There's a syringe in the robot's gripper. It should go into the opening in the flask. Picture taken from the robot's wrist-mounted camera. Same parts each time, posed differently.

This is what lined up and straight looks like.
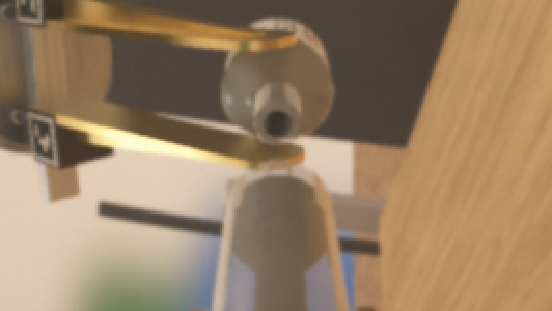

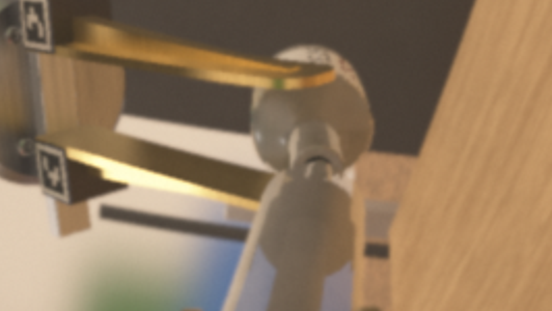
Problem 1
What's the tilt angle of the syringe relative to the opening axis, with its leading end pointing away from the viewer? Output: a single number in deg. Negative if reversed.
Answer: 1
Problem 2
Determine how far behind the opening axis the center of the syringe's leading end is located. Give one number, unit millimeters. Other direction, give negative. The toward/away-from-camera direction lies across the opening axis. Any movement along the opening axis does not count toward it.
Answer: -3.0
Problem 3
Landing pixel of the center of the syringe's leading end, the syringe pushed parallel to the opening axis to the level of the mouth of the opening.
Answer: (317,155)

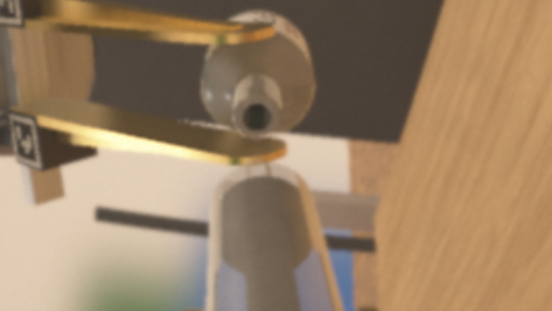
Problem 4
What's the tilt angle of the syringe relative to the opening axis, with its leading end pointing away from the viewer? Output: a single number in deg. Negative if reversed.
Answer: 0
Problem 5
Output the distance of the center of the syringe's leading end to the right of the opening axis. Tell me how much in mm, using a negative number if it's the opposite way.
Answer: 0.3
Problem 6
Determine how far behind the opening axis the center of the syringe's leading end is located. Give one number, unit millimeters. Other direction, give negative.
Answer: 2.7
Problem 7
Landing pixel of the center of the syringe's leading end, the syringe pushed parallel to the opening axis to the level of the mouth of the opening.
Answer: (258,129)

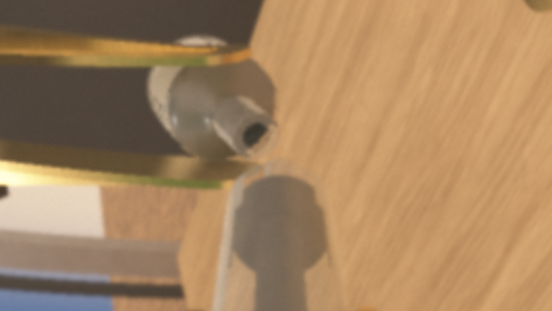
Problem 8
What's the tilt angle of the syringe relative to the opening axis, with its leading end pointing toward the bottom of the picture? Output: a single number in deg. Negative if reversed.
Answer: -3
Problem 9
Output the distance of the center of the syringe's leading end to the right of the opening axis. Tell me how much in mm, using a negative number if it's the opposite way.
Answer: -2.6
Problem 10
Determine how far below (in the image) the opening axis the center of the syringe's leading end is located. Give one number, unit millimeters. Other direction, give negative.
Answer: 0.1
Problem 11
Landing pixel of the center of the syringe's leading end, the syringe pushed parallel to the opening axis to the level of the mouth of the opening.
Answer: (244,138)
